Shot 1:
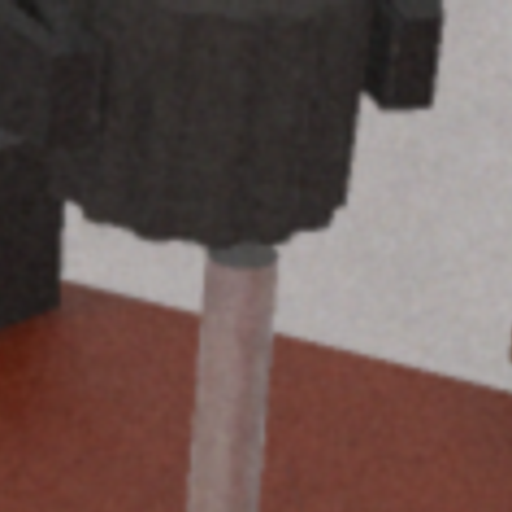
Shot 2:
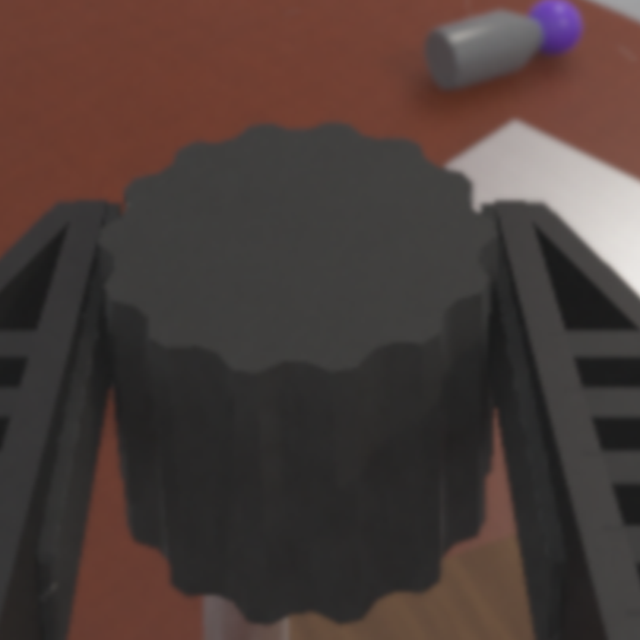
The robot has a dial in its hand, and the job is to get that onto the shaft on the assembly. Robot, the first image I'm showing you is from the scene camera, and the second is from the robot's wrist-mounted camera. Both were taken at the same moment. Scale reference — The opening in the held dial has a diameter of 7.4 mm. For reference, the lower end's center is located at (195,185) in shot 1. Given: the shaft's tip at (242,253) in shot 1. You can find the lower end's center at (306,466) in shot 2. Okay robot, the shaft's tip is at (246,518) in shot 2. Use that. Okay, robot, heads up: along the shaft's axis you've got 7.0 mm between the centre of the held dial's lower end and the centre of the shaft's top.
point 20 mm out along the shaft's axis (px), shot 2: (245,319)
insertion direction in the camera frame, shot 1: [-0.01, 0.80, 0.59]
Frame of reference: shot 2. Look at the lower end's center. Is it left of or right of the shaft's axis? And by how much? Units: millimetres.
right, 4.8 mm
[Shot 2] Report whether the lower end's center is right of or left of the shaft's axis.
right
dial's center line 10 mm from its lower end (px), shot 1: (207,85)
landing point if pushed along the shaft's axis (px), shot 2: (305,533)
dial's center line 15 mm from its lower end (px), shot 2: (300,311)
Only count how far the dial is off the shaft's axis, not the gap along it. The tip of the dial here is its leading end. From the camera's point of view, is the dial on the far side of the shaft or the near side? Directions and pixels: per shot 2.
The near side
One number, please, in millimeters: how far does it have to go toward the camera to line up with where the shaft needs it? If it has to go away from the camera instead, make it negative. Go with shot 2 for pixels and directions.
-1.5 mm
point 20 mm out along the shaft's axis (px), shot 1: (257,55)
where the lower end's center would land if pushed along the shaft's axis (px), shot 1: (190,253)
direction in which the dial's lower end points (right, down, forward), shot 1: [-0.06, 0.81, 0.58]
